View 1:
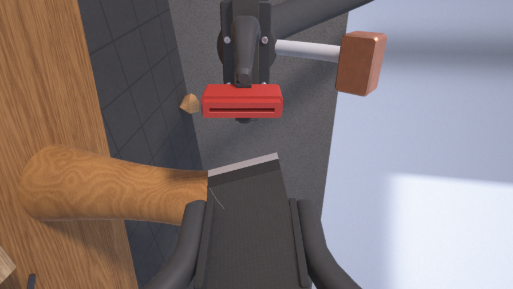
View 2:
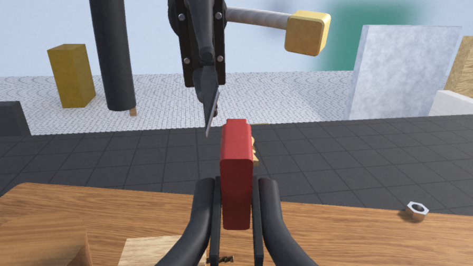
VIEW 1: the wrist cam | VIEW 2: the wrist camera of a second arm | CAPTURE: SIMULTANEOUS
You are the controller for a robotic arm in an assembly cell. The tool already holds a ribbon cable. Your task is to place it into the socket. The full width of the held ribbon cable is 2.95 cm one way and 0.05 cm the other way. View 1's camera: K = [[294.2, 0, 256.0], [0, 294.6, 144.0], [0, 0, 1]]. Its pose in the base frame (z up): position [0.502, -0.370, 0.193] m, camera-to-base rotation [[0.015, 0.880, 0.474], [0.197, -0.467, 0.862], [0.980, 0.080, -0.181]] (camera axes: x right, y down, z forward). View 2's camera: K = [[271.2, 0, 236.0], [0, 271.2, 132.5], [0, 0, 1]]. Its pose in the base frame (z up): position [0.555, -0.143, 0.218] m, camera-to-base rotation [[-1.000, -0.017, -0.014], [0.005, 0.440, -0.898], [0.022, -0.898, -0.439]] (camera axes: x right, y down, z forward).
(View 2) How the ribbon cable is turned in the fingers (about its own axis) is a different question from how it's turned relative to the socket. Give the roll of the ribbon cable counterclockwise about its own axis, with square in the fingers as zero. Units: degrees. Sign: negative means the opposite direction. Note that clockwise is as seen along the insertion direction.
15

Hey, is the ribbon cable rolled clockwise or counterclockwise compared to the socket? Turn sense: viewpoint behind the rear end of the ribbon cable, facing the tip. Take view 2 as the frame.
counterclockwise

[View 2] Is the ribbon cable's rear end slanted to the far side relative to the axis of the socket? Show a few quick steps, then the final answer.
Tip at (212, 116)
50 mm back along its center line: (205, 67)
If it were straight, that would be at (218, 72)
The difference has a component of 4.8 px to the near side
At about 1.44 px/mm, that's 4.8 / 1.44 = 3.3 mm
Its rear end leans asin(3.3 / 50) = 4° that way, so its tip points to the far side
=> no

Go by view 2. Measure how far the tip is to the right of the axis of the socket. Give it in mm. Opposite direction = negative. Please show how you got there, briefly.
Tip at (212, 116), socket at (236, 153)
Gap along the axis ≈ 27.0 mm
Pushed straight in, it lands at (208, 152)
Its miss has a component of 28.1 px left
Scale that way ≈ 2.34 px/mm
Offset = 28.1 / 2.34 = 12.0 mm
=> -12.0

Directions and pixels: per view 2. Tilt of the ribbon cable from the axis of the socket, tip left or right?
right

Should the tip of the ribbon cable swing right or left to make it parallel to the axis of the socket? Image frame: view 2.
left
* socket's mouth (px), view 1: (241, 110)
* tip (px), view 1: (242, 161)
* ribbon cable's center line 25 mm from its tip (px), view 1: (246, 209)
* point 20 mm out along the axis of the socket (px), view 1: (240, 128)
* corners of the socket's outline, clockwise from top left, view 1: (209, 108), (274, 108), (273, 112), (209, 111)
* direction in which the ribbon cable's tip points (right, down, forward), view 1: [-0.09, -0.60, 0.79]
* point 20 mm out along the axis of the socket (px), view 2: (236, 125)
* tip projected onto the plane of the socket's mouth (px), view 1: (243, 133)
